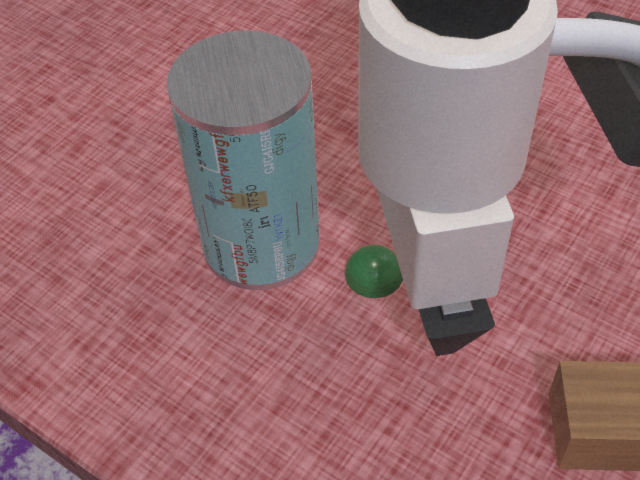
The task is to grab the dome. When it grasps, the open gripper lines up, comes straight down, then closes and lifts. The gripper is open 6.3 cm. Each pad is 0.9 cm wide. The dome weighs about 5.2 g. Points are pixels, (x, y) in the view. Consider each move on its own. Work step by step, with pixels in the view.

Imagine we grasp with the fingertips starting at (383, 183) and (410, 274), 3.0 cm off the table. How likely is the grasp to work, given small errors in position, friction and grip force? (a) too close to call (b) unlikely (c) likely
Way in: clear.
Between the pads: nothing. They close 1.6 cm short of it.
Answer: b

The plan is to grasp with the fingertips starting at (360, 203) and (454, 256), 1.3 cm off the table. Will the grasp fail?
Way in: clear.
Between the pads: nothing. They close 1.3 cm to the side of it.
Answer: Yes
